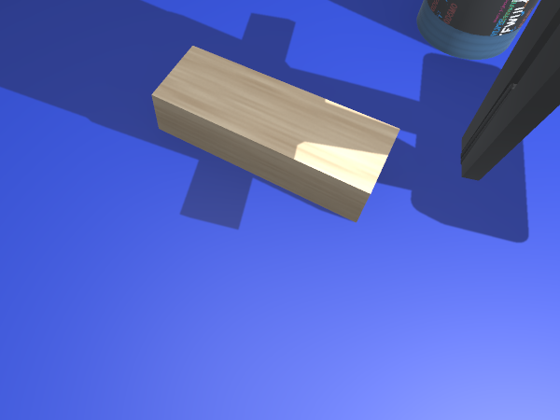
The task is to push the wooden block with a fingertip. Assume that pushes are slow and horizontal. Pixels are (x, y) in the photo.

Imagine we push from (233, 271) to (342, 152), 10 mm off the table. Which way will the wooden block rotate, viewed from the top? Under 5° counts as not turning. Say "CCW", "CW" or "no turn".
CCW
